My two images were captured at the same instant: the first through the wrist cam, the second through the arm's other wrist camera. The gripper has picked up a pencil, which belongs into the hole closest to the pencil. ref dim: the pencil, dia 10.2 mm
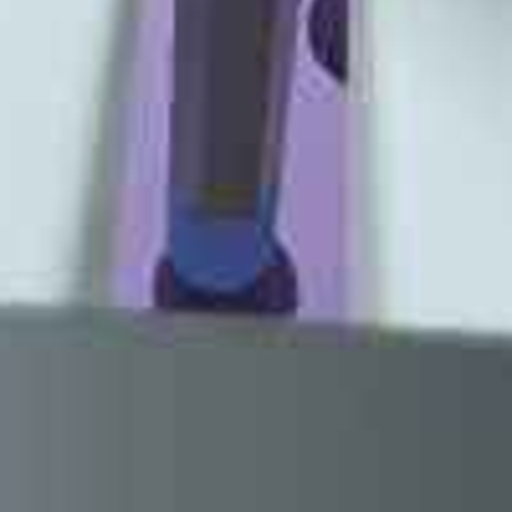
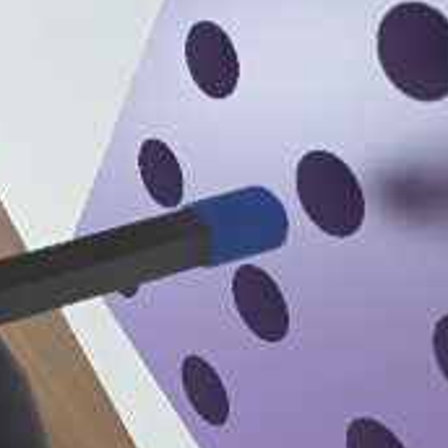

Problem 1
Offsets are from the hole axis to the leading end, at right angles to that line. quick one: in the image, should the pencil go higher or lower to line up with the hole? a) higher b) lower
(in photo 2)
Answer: a
